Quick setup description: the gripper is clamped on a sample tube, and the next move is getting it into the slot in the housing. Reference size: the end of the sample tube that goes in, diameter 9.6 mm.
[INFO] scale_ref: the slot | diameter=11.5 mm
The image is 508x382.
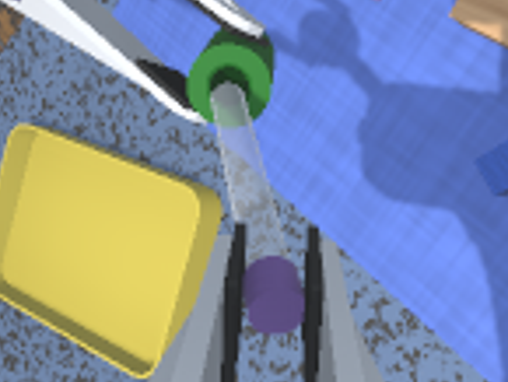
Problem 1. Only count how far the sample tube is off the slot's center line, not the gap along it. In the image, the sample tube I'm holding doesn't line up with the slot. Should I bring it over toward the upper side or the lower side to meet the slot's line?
upper
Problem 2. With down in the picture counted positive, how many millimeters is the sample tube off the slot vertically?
1.9 mm
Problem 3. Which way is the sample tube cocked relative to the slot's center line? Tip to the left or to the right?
Left
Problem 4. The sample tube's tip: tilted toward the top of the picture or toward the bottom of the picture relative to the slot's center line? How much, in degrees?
14 degrees up
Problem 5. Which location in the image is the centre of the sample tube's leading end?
(227, 96)
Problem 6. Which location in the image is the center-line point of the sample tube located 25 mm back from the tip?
(237, 139)
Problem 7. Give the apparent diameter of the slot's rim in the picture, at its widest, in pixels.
39
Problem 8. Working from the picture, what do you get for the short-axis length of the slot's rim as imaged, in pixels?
38
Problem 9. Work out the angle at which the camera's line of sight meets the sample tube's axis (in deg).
27
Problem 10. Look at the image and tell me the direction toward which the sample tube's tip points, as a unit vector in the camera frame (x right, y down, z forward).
[-0.15, -0.53, 0.84]
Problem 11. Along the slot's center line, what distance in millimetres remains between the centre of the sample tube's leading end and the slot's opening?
Hard to tell from nearly end-on: about 0 to 11 mm. A side view would help.
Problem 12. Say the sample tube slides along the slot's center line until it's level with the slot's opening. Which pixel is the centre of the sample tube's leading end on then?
(228, 93)
